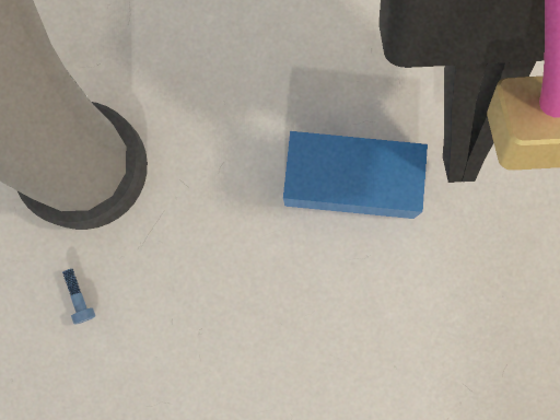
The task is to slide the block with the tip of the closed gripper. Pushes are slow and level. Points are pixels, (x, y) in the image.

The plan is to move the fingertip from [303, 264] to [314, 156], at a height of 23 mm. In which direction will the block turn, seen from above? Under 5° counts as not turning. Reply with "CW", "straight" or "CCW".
CW
